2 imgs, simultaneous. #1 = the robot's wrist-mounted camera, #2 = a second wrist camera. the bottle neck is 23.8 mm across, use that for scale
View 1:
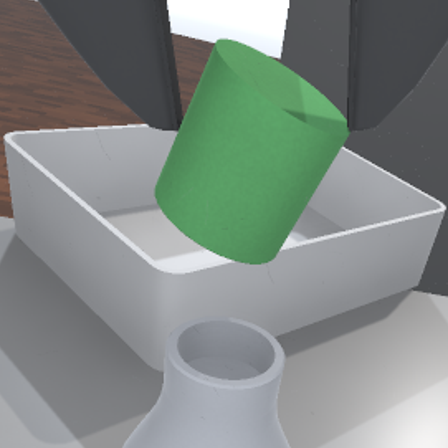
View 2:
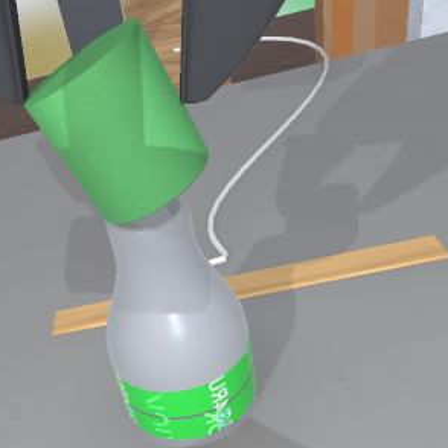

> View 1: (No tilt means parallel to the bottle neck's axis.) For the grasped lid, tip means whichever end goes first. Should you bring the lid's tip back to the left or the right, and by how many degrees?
The right, 19°

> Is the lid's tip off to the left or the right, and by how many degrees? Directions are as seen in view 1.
The left, 19°

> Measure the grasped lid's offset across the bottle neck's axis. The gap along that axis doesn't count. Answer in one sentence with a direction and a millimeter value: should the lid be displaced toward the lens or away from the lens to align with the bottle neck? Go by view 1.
It should be displaced 22.3 mm toward the lens.

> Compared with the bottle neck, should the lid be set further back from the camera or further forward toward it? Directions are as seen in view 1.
Further forward

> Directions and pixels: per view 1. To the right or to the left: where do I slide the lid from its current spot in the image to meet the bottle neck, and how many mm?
To the right, 4.8 mm
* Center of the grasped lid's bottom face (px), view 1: [218, 220]
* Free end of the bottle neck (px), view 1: [226, 348]
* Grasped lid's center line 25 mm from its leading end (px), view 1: [275, 108]
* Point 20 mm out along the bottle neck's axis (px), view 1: [239, 258]
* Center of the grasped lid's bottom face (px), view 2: [155, 184]
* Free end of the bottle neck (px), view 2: [146, 210]
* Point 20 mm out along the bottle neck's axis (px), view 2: [128, 138]
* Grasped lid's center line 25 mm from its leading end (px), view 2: [91, 81]
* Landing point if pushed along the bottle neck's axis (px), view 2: [169, 246]
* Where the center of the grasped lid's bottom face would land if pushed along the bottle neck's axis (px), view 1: [211, 287]
